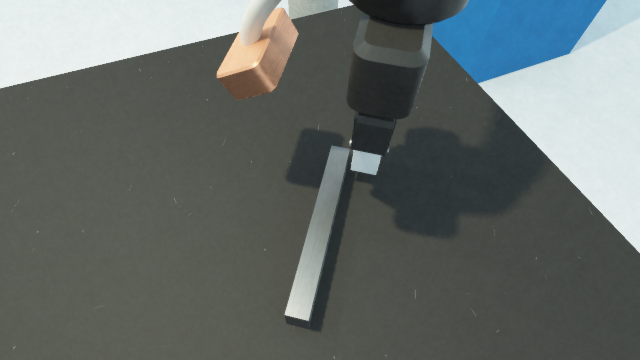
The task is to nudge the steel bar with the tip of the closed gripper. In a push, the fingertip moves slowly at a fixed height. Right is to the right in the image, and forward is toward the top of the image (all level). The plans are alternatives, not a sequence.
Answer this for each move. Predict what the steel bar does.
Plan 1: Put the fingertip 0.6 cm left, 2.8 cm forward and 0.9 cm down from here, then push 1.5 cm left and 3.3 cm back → It slides along with almost no turn.
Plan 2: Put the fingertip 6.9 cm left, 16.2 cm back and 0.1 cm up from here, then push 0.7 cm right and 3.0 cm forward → It slides along with almost no turn.
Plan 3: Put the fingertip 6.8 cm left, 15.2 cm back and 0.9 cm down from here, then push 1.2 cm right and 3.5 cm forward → It slides along with almost no turn.
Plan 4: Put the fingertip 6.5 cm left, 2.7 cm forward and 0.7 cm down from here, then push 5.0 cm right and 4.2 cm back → It slides, and turns clockwise by about 20° (seen from above).
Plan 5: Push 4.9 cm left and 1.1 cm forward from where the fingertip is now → It slides, and turns counterclockwise by about 25° (seen from above).
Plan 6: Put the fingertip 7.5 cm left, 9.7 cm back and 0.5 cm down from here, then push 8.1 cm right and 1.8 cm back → It slides, and turns counterclockwise by about 45° (seen from above).
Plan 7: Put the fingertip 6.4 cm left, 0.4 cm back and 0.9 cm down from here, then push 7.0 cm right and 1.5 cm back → It slides, and turns clockwise by about 35° (seen from above).
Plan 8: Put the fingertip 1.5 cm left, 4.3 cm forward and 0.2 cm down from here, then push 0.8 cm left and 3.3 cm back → It slides along with almost no turn.
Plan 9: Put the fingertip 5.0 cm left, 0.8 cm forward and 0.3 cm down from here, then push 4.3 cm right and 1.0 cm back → It slides, and turns clockwise by about 25° (seen from above).
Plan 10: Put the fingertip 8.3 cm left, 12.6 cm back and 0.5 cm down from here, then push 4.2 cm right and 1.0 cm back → It slides, and turns counterclockwise by about 20° (seen from above).
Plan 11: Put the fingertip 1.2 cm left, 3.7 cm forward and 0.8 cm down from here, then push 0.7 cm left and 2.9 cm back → It slides along with almost no turn.
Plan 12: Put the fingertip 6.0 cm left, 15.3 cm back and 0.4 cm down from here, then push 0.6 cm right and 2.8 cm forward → It slides along with almost no turn.
